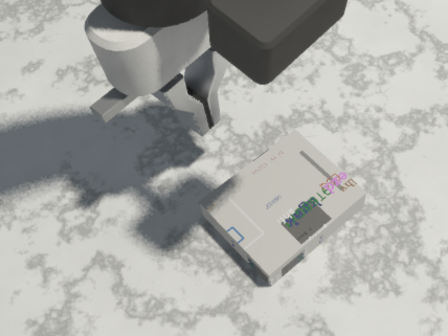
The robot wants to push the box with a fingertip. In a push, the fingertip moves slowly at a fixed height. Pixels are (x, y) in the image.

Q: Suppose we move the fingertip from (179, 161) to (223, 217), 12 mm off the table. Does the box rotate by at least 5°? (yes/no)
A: yes
